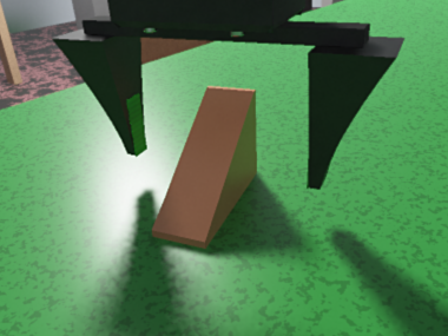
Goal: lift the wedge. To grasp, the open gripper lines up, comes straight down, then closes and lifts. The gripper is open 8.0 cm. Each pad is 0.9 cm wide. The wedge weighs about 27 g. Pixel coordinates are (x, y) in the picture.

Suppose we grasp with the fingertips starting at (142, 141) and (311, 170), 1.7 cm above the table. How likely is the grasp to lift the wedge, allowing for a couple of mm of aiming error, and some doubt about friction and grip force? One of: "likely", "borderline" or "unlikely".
likely
